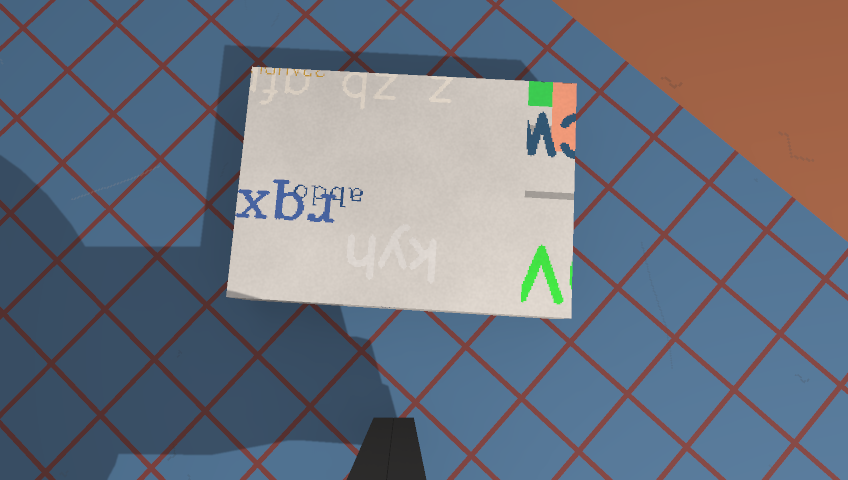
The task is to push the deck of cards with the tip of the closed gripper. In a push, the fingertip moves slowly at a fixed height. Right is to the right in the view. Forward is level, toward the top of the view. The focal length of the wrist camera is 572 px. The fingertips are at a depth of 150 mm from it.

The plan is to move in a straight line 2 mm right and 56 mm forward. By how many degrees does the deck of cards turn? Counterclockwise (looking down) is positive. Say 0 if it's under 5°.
0

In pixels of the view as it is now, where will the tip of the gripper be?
(403, 224)

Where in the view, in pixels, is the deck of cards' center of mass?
(407, 195)
